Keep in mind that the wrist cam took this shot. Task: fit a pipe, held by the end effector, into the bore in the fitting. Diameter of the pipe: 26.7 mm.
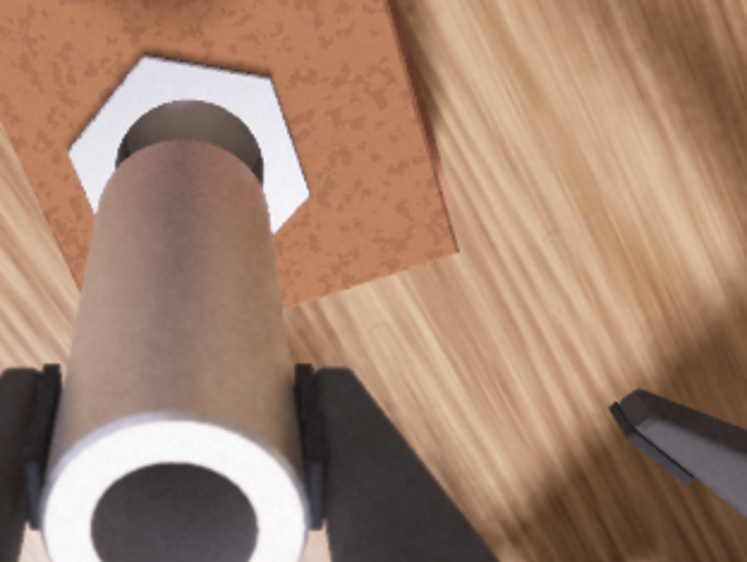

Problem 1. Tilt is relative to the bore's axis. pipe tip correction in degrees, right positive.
2

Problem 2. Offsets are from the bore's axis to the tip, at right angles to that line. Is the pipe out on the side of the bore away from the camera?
No

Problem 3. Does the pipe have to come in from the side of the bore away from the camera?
No

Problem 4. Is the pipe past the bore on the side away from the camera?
No
